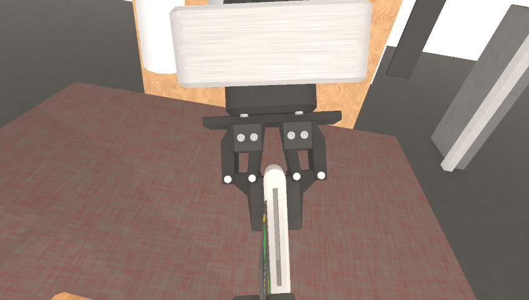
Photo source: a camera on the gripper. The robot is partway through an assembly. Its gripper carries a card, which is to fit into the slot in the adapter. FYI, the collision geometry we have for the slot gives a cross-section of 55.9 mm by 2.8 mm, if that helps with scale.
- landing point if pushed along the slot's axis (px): [268, 247]
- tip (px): [268, 247]
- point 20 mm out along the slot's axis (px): [278, 251]
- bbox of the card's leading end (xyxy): [265, 202, 270, 292]

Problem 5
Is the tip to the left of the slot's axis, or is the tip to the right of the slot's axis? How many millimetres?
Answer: left, 5 mm

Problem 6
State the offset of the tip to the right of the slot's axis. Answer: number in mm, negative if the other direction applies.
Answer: -5

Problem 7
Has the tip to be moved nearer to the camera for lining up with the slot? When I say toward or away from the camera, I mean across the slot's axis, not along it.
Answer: yes
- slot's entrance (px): [277, 237]
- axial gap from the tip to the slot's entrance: 0 mm
